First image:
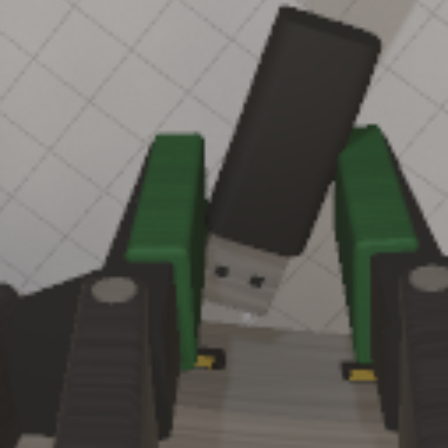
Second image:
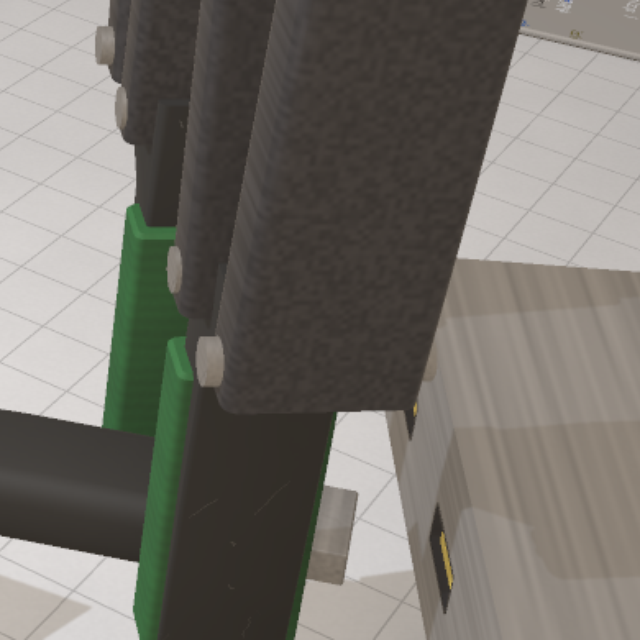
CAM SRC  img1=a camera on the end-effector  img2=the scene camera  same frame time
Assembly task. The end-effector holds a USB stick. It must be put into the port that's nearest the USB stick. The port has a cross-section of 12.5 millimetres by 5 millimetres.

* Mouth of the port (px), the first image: [181, 355]
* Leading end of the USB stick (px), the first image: [227, 300]
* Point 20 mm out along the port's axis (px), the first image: [195, 242]
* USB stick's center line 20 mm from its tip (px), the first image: [271, 187]
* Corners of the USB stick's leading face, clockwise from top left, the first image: [189, 281], [265, 303], [265, 318], [187, 296]
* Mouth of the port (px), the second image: [441, 557]
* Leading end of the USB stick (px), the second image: [351, 538]
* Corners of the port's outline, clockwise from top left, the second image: [437, 503], [453, 578], [444, 613], [430, 538]
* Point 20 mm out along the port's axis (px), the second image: [262, 545]
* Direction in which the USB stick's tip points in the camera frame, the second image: [0.98, 0.17, -0.11]
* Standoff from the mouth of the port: 9.1 mm
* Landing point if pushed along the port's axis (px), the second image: [430, 543]
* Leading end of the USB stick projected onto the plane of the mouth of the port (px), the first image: [220, 349]
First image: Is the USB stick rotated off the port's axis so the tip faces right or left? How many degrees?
12 degrees left
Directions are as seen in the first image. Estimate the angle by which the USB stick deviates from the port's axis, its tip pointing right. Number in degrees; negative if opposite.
-12
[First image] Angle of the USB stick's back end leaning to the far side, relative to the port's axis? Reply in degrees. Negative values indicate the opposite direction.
1
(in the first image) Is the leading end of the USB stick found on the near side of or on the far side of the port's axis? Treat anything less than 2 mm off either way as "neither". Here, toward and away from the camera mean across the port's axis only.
Far side
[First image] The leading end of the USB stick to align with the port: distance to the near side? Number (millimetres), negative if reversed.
3.0
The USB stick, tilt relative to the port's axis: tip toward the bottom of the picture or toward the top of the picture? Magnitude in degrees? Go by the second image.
7 degrees down
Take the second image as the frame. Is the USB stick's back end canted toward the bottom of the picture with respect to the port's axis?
No
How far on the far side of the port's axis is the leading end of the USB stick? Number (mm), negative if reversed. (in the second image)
6.2
